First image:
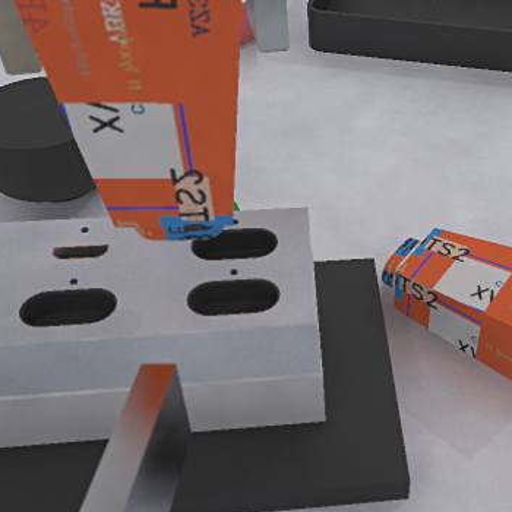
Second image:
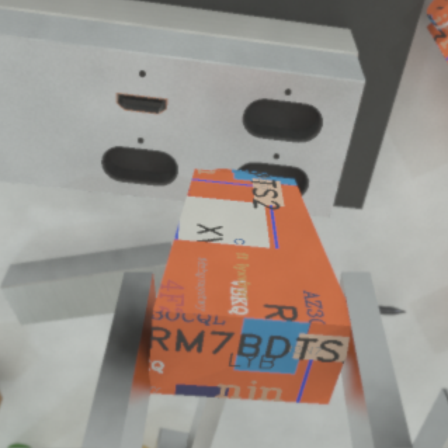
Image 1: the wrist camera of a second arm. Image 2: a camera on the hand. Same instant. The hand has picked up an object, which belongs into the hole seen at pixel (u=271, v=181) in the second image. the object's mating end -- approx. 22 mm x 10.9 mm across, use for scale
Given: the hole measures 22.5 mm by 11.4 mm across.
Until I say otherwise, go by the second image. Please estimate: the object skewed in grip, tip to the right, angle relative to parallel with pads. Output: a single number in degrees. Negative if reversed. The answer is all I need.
-2

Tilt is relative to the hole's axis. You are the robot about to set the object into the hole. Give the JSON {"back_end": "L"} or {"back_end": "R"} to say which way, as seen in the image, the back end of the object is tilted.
{"back_end": "R"}

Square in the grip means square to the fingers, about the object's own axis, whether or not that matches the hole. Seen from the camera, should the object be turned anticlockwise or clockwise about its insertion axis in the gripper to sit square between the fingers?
Anticlockwise

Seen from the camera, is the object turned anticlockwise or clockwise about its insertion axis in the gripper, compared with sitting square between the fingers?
Clockwise

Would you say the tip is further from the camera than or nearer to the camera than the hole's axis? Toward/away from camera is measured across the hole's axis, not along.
Nearer

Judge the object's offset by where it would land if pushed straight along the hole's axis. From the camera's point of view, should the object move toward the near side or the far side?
Toward the far side.
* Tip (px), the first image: (180, 226)
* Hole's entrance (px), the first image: (233, 296)
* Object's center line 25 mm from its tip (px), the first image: (165, 140)
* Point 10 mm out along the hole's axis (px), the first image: (228, 268)
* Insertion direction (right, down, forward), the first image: [-0.04, 0.66, 0.75]
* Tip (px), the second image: (239, 185)
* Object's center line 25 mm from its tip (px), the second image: (242, 240)
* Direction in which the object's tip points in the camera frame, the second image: [-0.03, -0.65, 0.76]
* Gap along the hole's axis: 17.5 mm
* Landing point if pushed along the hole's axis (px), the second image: (240, 155)
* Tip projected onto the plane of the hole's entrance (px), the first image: (192, 277)
